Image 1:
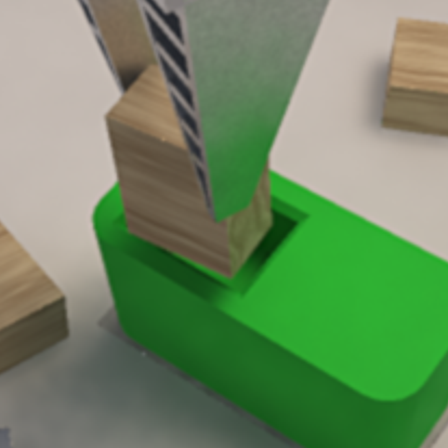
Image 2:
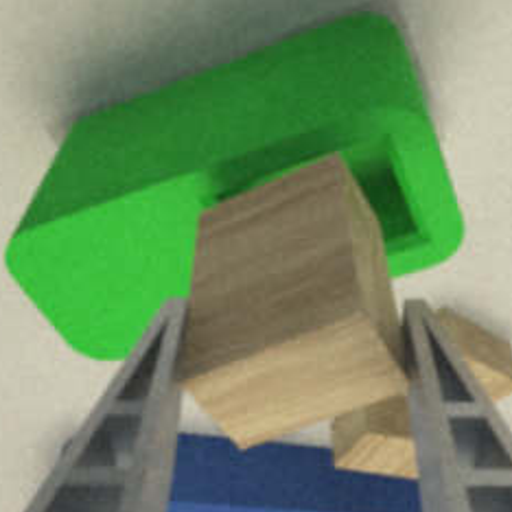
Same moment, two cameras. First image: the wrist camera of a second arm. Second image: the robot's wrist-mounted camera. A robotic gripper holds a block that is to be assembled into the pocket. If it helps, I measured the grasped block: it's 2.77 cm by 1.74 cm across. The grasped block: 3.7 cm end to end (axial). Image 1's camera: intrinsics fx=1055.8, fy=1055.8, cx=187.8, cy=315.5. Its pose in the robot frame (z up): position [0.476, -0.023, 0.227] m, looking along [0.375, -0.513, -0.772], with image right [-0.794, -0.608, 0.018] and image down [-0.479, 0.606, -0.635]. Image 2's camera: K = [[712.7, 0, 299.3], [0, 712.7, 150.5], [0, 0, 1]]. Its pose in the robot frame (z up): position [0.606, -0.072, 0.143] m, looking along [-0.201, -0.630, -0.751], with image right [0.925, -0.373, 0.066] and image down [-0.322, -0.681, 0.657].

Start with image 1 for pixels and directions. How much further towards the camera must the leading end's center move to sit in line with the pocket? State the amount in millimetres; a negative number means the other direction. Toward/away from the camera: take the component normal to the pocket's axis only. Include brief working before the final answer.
Image 1: leading end at (199, 228), pocket at (210, 219)
Image 2: leading end at (289, 216), pocket at (317, 219)
Let g be the gap along the axis, d the offset away from image 1's camera, and s the offset to the right in image 1
s ≈ -2.8 mm
In image 1 it looks -1.8 mm out along the axis: 0.6 g + 0.8 d + 0.01 s = -1.8
In image 2 it looks -5.1 mm across the axis (right is positive): 0.88 d - 0.47 s = -5.1
Solving: g = 6.8 mm, d = -7.3 mm
So: -7.3
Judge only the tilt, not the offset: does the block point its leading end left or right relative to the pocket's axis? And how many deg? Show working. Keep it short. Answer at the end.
Leading end at (199, 228)
20 mm back along its center line: (192, 169)
If it were straight, that would be at (192, 172)
The difference has a component of 0.5 px right
At about 4.7 px/mm, that's 0.5 / 4.7 = 0.1 mm
Its back end leans asin(0.1 / 20) = 0° that way
So: 0 degrees
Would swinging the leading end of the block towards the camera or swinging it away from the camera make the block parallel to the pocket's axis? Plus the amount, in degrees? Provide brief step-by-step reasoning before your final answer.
Leading end at (199, 228)
20 mm back along its center line: (192, 169)
If it were straight, that would be at (192, 172)
The difference has a component of 3.5 px away from the camera
At about 3.66 px/mm, that's 3.5 / 3.66 = 1.0 mm
Its back end leans asin(1.0 / 20) = 3° that way, so its leading end points towards the camera
So: Away, 3 degrees
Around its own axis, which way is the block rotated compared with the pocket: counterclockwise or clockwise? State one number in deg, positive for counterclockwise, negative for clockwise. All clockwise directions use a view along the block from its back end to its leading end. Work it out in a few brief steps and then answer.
Across its leading end, its midline runs from (149, 206) to (251, 251)
Matched to the pocket, that would run from (152, 203) to (249, 255)
So it's rolled about 5° counterclockwise
So: 5
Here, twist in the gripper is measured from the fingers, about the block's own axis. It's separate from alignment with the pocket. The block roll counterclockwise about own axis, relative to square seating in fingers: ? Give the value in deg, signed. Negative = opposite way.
27
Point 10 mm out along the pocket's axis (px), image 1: (207, 193)
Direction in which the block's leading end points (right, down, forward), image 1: [0.09, 0.56, 0.82]
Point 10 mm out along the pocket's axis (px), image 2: (318, 253)
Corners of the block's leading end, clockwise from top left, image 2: (198, 212), (337, 151), (378, 220), (246, 275)
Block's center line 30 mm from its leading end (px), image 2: (295, 345)
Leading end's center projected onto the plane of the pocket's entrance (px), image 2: (289, 195)
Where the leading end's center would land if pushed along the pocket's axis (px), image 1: (201, 245)
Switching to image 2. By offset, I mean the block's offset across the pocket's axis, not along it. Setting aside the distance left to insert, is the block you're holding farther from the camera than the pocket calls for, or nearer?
Nearer
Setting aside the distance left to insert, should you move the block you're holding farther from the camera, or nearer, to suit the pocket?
Farther
